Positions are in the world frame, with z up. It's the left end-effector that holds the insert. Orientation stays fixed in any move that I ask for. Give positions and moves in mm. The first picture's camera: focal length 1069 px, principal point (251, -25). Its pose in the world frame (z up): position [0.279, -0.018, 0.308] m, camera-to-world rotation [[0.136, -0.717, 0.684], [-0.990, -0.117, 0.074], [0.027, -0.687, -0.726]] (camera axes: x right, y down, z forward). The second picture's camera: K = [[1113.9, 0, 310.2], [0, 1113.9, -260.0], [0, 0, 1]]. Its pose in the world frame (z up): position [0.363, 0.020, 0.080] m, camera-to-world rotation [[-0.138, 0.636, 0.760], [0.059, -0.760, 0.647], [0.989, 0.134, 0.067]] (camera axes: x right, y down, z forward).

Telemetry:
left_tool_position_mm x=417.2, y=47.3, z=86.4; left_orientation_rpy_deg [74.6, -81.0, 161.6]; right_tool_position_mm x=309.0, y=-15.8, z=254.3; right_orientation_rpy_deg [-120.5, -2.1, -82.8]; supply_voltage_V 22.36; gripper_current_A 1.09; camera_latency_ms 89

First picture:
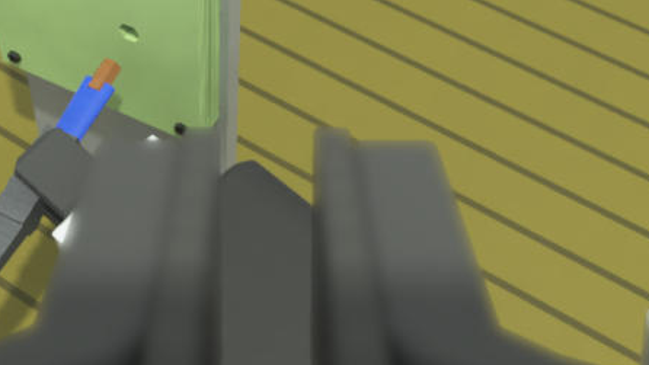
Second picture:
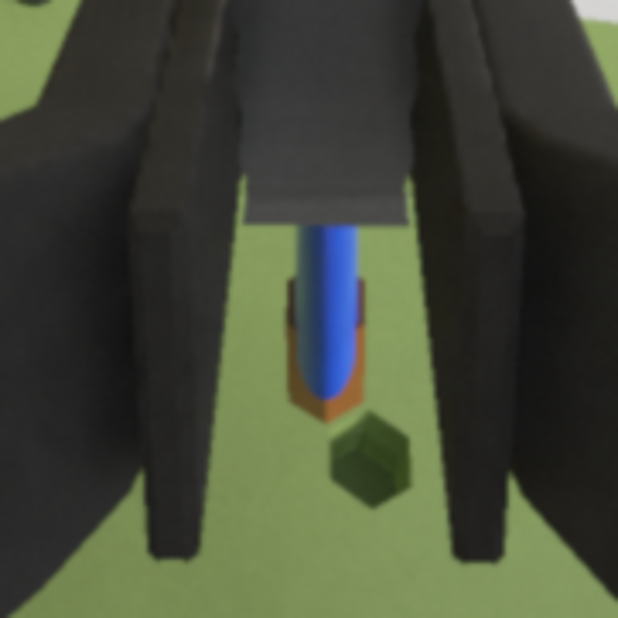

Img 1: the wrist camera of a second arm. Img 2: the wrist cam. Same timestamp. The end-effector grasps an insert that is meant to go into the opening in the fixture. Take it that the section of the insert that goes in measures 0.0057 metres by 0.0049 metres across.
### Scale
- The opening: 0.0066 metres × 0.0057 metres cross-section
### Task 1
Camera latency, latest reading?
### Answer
89 ms
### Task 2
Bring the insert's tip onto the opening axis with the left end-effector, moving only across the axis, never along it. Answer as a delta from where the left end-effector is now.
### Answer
x=-0.2, y=-0.5, z=4.4
